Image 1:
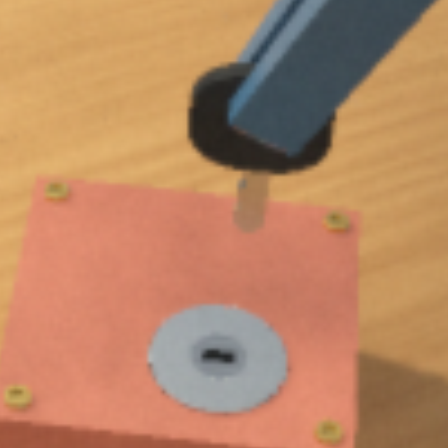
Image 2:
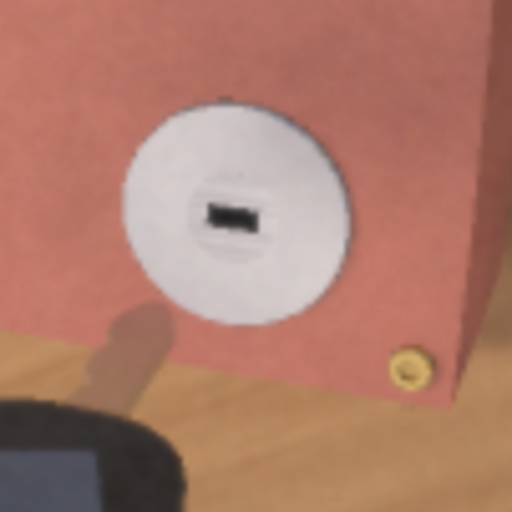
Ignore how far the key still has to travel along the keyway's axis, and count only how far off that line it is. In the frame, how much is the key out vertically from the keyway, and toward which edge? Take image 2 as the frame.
3 mm, toward the top edge

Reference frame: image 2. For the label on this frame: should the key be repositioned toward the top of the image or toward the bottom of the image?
Bottom

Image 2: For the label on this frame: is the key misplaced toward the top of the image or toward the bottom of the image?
Top

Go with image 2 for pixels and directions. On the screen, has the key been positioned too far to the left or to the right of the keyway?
It has been positioned too far to the right.

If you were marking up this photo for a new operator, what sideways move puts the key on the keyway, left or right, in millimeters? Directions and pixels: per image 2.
Left, 2 mm

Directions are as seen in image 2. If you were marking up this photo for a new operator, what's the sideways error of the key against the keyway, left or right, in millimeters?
Right, 2 mm

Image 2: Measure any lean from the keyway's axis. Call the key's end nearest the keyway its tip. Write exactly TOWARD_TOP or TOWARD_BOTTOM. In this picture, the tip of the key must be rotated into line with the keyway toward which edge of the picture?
TOWARD_BOTTOM
